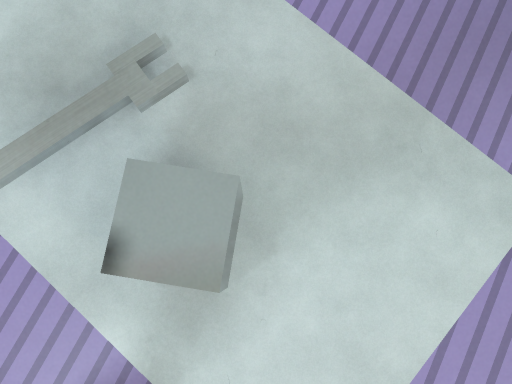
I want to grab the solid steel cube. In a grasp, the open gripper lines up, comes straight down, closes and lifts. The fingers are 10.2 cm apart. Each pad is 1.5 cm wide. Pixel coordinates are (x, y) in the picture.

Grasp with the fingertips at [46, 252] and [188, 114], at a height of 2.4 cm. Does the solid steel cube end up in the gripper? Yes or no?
No
